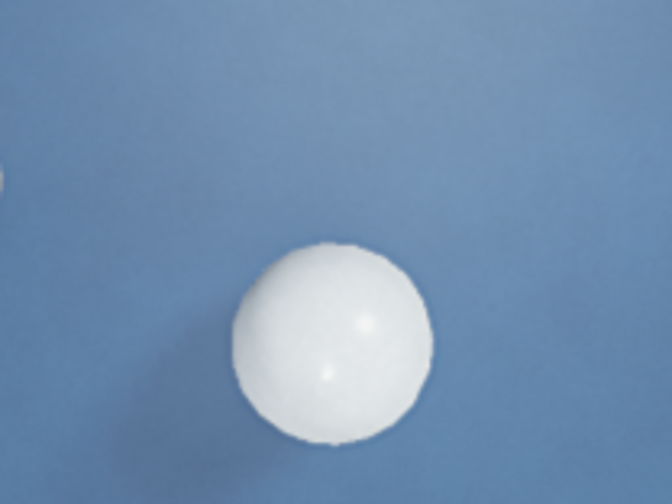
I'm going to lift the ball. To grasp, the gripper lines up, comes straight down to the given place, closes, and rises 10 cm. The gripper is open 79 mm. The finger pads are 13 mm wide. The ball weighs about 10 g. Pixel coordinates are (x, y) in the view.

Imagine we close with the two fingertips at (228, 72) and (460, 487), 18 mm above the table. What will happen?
It's held firmly, and lifts cleanly.
